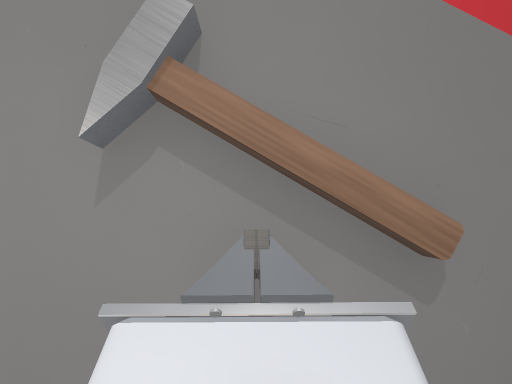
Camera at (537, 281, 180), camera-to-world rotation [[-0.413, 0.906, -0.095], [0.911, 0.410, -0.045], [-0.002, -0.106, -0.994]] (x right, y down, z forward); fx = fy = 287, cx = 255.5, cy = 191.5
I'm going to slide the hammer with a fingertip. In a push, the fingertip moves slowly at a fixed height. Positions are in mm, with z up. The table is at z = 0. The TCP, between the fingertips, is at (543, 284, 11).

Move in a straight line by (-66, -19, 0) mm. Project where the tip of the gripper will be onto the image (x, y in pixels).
(273, 120)

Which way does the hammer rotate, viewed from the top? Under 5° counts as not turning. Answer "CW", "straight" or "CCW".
CCW

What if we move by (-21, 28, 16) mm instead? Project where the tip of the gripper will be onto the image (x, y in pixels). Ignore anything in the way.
(322, 220)
